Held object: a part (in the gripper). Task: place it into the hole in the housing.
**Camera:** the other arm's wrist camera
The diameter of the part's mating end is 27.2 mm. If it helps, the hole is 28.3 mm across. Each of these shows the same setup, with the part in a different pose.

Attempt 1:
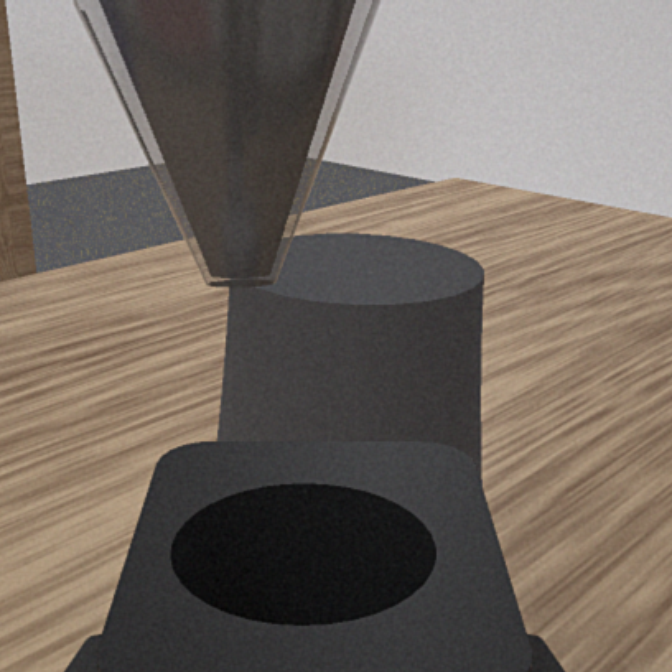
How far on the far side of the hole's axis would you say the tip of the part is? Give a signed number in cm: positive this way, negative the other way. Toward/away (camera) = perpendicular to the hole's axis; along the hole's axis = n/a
0.44
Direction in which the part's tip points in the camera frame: [0.02, 0.95, 0.32]

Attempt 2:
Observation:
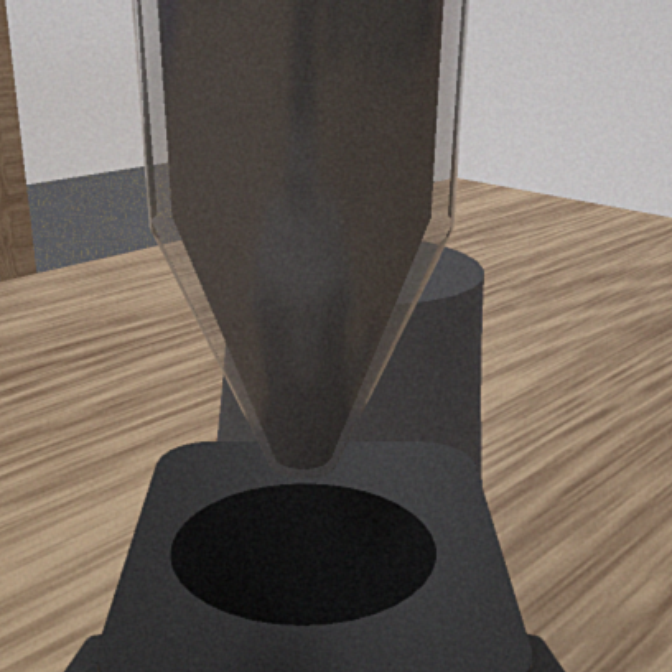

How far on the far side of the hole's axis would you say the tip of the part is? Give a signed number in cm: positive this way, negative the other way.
0.00
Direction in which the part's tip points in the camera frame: [0.00, 0.87, 0.48]

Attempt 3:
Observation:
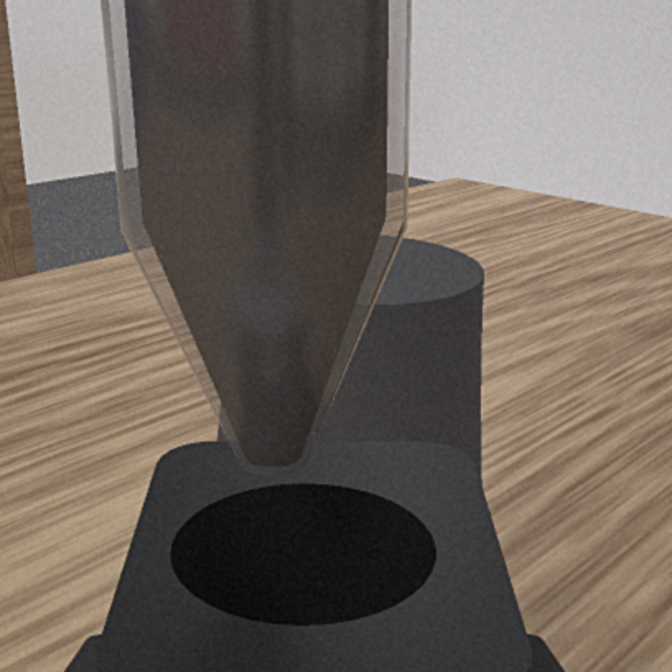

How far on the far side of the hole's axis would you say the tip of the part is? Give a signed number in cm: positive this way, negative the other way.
0.29
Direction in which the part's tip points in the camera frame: [0.02, 0.92, 0.39]

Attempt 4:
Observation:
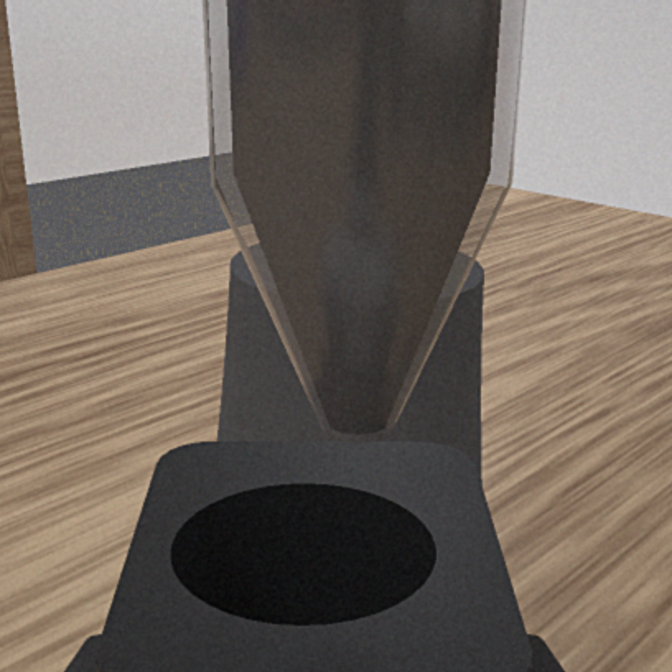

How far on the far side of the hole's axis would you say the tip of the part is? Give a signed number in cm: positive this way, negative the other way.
0.11
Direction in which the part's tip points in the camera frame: [0.01, 0.91, 0.42]

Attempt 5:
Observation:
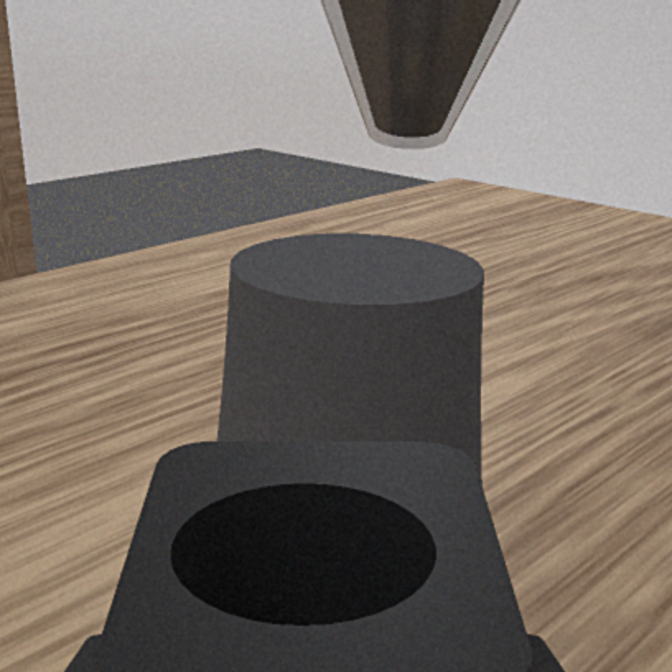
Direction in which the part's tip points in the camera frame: [-0.02, 0.77, 0.64]

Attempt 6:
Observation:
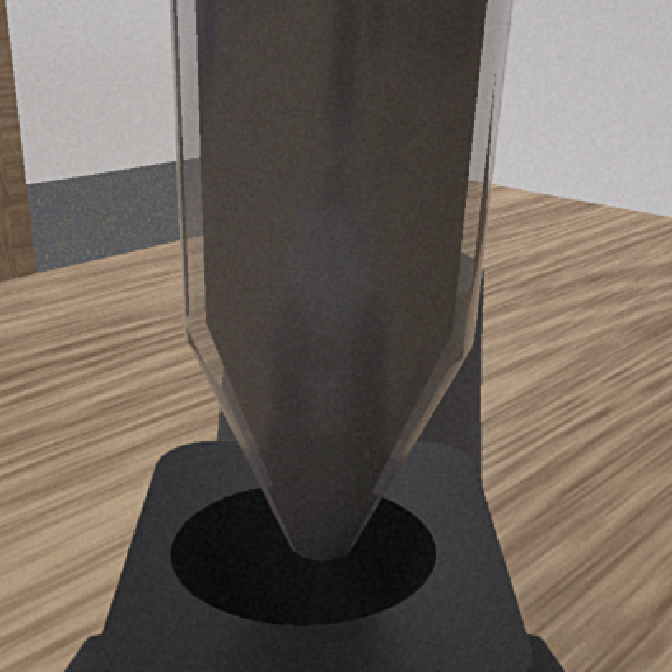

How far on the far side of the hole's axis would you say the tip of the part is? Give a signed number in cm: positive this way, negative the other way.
0.03
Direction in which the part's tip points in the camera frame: [-0.03, 0.86, 0.52]

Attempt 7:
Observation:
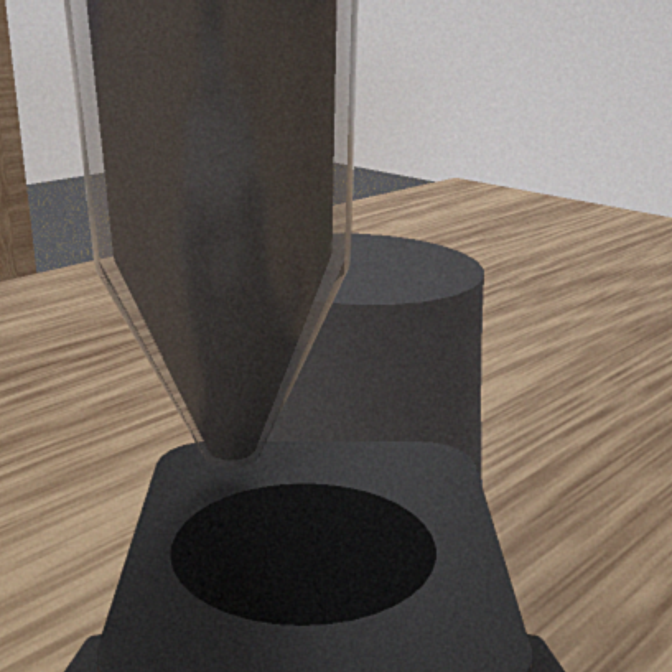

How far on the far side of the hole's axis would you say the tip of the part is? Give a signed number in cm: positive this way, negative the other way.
1.71
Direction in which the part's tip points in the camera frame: [-0.01, 0.84, 0.55]

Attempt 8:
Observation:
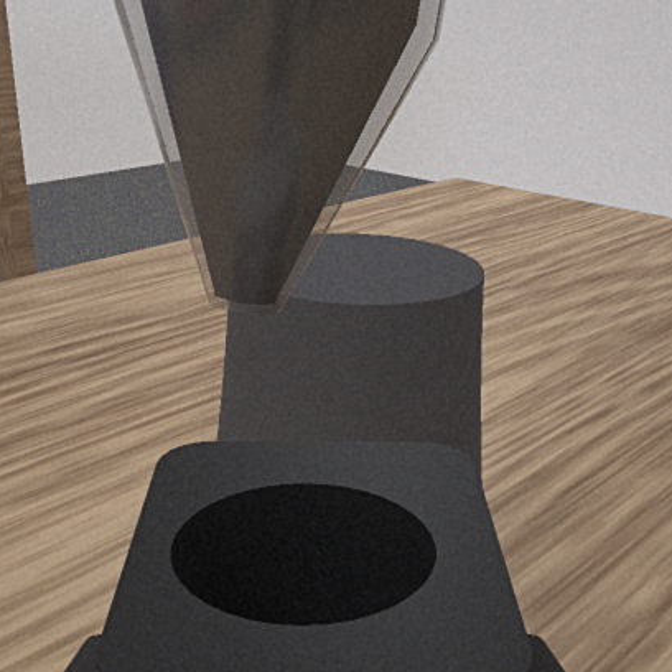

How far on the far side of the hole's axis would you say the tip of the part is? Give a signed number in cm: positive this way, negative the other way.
-0.04
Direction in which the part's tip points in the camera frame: [-0.14, 0.90, 0.42]
